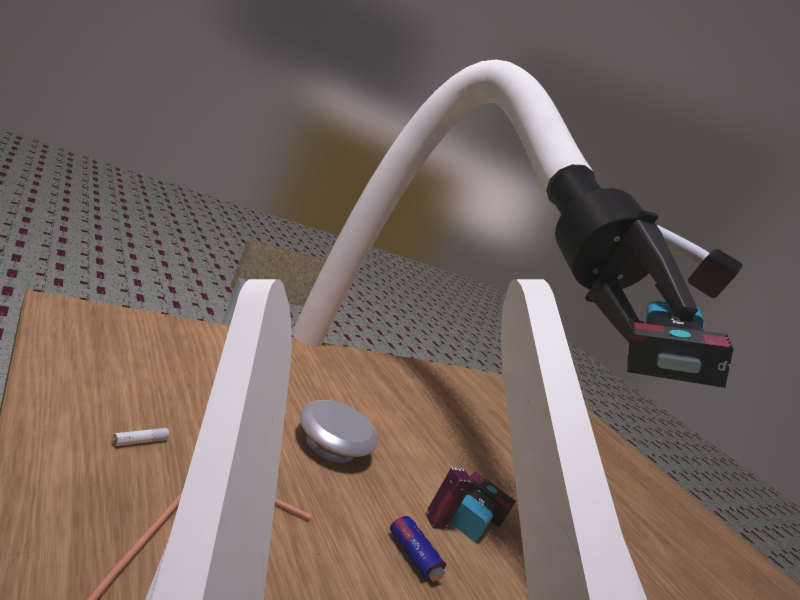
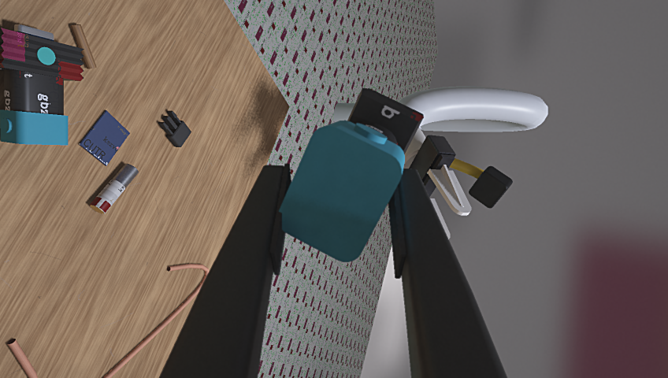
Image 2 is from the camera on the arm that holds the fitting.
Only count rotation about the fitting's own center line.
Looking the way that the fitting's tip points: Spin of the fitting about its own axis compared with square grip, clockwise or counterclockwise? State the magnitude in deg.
Clockwise, 23°

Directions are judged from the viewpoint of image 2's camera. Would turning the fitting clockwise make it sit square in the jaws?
No
